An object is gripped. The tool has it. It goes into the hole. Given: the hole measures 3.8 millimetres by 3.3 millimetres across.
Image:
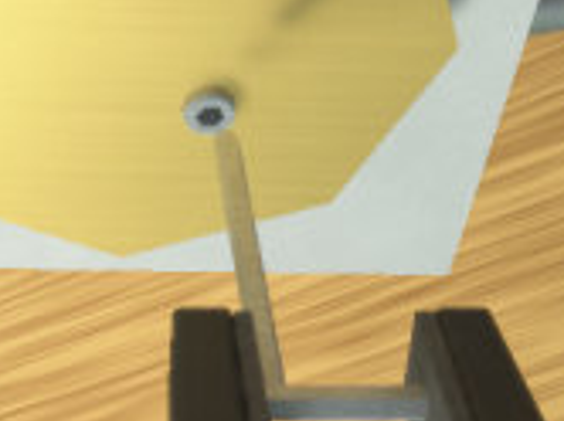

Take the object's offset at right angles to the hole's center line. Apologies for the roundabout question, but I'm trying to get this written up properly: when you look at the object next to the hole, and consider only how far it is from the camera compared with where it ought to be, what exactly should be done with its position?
Move it farther from the camera
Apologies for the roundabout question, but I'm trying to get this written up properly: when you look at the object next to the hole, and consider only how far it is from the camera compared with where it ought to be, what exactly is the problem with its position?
It's too close to the camera
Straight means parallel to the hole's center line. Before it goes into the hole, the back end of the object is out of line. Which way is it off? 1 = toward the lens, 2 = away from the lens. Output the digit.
1
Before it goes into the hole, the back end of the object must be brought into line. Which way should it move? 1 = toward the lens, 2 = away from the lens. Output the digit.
2
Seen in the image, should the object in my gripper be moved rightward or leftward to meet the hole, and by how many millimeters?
Leftward, 1.4 mm
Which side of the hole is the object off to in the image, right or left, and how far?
Right, 1.4 mm
